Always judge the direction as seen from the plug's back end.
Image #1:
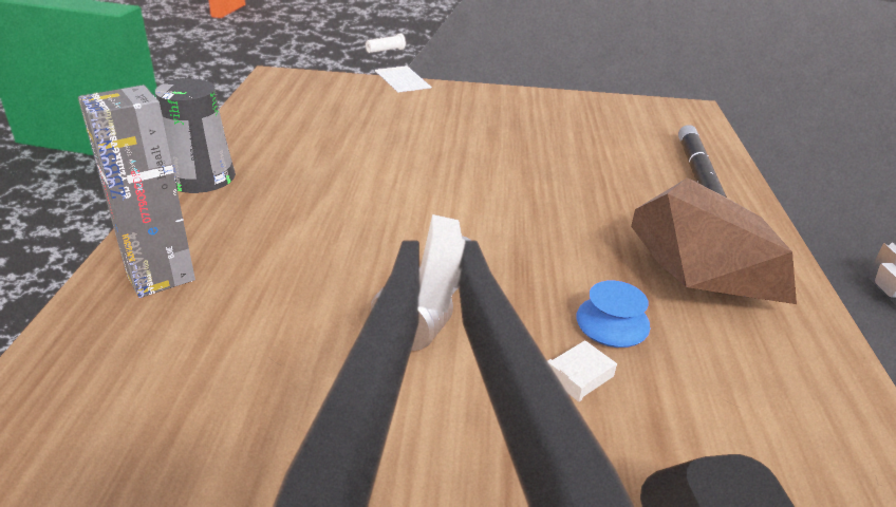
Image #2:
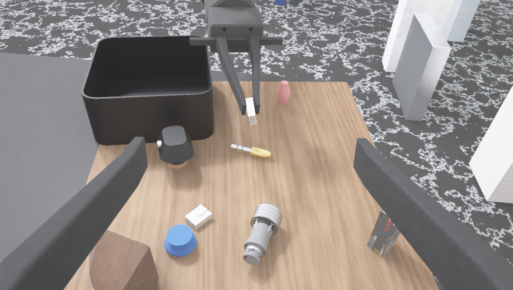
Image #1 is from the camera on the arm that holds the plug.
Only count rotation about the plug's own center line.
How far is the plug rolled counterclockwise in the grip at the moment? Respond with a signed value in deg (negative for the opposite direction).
-12
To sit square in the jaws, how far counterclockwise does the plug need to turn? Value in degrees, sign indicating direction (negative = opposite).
12
